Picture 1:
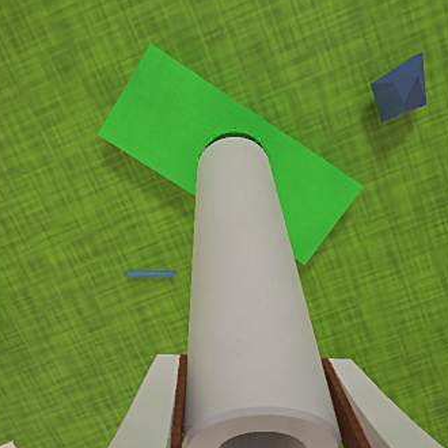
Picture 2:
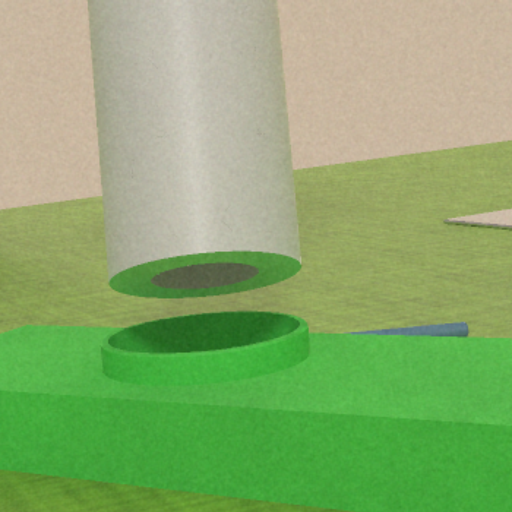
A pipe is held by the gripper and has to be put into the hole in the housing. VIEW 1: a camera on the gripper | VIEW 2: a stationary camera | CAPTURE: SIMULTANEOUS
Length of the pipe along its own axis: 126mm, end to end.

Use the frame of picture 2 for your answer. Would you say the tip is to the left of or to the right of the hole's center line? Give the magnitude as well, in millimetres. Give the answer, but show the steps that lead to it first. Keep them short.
Tip at (204, 276), hole at (203, 331)
Gap along the axis ≈ 10.3 mm
Pushed straight in, it lands at (209, 330)
Its miss has a component of 6.3 px right
Scale that way ≈ 5.35 px/mm
Offset = 6.3 / 5.35 = 1.2 mm
Answer: 1.2 mm right
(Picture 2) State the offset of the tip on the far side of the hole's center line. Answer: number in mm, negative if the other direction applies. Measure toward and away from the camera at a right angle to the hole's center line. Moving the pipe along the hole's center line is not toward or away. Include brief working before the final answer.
Tip at (204, 276), hole at (203, 331)
Gap along the axis ≈ 10.3 mm
Pushed straight in, it lands at (209, 330)
Its miss has a component of 0.1 px to the near side
Scale that way ≈ 1.02 px/mm
Offset = 0.1 / 1.02 = 0.1 mm
Answer: -0.1
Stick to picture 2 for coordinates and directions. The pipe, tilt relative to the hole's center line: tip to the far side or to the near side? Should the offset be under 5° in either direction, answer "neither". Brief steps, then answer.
If it were straight, the pipe would be seen about 81° from end-on
It's seen about 103° from end-on
Its tail end leans 103 - 81 = 22° to the far side, so its tip points to the near side
Answer: near side
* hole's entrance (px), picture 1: (234, 166)
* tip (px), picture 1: (233, 169)
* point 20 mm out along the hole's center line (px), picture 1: (237, 173)
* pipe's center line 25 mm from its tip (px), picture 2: (193, 145)
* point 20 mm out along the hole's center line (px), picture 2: (193, 224)
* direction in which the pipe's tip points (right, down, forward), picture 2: [0.07, 0.99, -0.10]
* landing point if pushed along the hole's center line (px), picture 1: (232, 166)
